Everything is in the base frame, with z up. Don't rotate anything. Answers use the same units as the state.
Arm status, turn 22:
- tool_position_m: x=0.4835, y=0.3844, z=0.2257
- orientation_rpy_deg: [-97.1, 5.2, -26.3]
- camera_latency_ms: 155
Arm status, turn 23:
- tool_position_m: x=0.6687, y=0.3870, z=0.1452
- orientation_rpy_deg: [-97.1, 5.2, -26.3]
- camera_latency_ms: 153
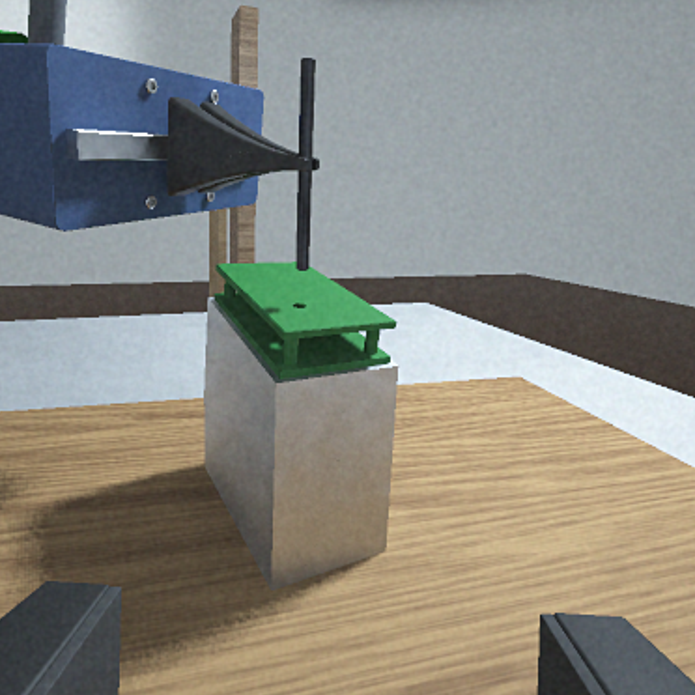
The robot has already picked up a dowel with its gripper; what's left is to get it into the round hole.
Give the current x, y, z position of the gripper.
x=0.6687, y=0.3870, z=0.1452
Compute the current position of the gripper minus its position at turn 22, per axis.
x=0.1852, y=0.0026, z=-0.0805
